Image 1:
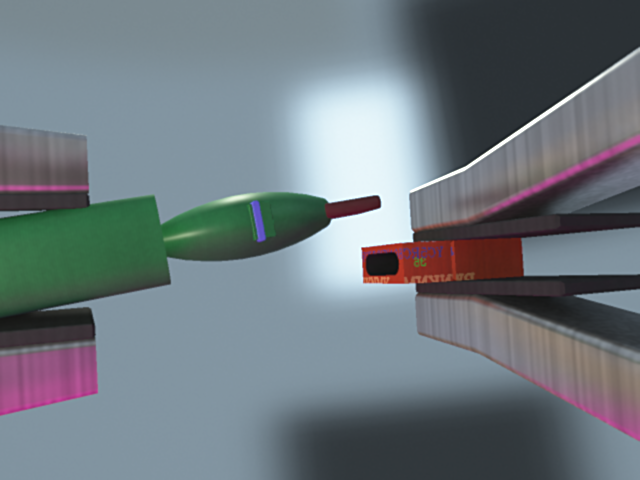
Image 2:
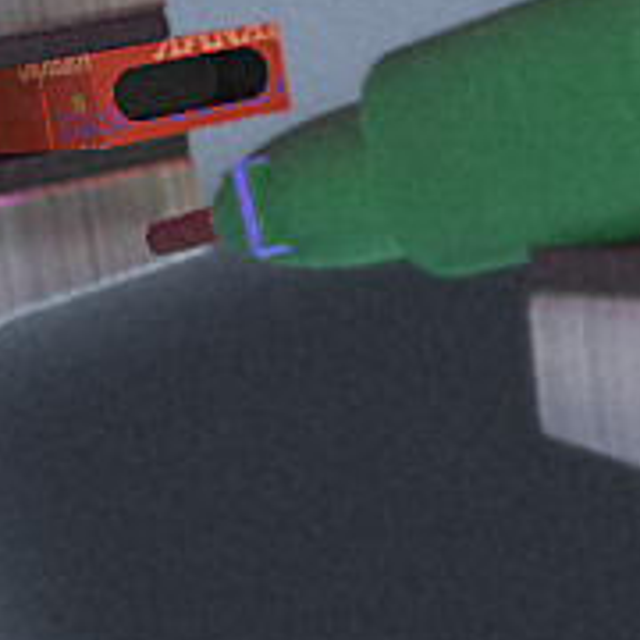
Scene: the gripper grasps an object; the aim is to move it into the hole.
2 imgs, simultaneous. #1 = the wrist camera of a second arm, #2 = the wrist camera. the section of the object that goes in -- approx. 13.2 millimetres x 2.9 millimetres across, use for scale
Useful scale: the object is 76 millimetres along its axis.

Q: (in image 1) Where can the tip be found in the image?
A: [369, 204]

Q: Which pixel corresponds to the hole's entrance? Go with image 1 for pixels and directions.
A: [381, 264]

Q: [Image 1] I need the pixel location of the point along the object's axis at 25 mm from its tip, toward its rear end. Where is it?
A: [247, 226]

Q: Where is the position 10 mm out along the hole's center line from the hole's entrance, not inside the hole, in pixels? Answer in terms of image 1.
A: [336, 266]

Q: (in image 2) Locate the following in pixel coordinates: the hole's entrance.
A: [192, 83]

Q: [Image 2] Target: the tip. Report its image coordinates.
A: [209, 227]

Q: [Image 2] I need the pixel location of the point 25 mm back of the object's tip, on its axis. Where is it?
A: [377, 179]

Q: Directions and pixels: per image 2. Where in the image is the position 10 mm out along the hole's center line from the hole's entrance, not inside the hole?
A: [246, 77]

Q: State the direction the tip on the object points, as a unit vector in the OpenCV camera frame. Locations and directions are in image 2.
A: [-0.50, 0.22, 0.84]

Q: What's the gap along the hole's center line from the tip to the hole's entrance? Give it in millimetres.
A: 3.0 mm

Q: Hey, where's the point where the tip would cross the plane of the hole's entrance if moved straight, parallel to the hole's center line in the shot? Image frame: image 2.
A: [194, 227]

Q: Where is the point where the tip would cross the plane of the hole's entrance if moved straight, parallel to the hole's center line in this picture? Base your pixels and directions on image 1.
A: [382, 204]

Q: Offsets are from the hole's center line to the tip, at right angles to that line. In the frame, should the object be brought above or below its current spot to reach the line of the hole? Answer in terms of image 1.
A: Below

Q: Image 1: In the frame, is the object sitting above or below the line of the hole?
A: Above

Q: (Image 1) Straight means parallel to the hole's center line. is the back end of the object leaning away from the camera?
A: yes

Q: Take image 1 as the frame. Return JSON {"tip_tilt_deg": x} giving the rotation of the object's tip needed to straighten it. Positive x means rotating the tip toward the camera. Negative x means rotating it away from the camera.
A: {"tip_tilt_deg": -5}

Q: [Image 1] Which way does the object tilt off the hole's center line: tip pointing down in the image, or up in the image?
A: up

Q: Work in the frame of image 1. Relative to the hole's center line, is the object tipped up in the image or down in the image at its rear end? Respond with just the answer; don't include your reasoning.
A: down

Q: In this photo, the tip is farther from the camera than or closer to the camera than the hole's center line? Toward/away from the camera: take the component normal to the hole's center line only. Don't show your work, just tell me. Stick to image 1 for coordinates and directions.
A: closer

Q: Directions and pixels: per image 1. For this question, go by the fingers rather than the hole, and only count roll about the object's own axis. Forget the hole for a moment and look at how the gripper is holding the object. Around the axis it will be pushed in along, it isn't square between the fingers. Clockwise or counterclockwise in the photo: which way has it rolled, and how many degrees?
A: counterclockwise, 5 degrees

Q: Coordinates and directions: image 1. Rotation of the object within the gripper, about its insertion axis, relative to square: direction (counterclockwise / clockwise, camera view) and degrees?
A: counterclockwise, 5°

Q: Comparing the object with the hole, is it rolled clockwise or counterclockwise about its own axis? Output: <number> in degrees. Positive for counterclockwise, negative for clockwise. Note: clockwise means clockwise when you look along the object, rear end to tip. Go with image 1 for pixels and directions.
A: 0

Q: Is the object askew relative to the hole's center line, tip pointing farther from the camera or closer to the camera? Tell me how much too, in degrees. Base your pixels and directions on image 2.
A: 4 degrees closer

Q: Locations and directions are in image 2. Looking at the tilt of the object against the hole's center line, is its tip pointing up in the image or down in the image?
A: down
